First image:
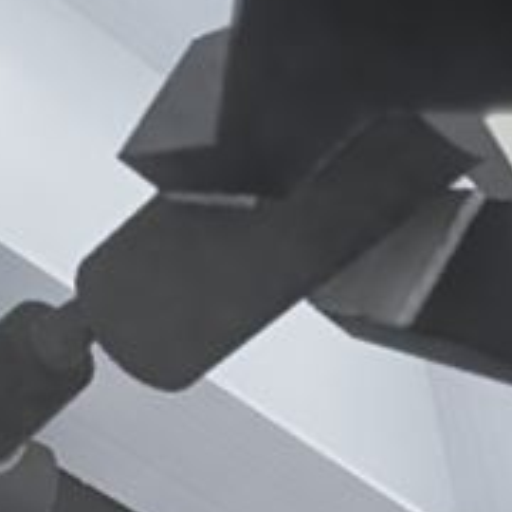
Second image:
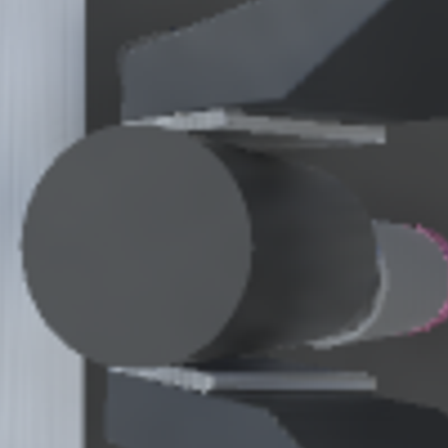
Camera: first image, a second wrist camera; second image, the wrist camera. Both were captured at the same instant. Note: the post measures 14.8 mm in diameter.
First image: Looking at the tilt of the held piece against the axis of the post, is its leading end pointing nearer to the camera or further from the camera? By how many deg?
0°

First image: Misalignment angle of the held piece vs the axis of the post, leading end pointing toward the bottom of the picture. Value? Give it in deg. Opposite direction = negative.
0

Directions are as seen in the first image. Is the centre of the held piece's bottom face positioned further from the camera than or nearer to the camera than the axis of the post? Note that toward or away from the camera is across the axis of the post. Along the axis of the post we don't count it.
Nearer

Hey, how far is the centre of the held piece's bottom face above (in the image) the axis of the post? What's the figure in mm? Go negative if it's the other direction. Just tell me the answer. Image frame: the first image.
-4.3

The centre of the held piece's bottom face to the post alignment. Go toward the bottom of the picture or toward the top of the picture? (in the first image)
Up
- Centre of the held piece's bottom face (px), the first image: [137, 320]
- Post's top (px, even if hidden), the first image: [108, 297]
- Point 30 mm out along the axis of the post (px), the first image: [287, 143]
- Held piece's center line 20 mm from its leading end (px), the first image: [258, 220]
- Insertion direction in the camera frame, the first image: [-0.64, 0.60, 0.48]
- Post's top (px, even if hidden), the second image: [255, 279]
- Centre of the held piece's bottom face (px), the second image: [285, 254]
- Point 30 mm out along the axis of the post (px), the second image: [157, 279]
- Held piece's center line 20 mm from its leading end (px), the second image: [226, 251]
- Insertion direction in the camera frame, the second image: [0.45, 0.03, 0.89]
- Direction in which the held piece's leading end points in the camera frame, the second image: [0.45, 0.03, 0.89]
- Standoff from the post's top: 2.4 mm
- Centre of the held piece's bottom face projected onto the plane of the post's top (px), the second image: [291, 254]
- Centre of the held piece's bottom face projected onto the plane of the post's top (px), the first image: [124, 331]
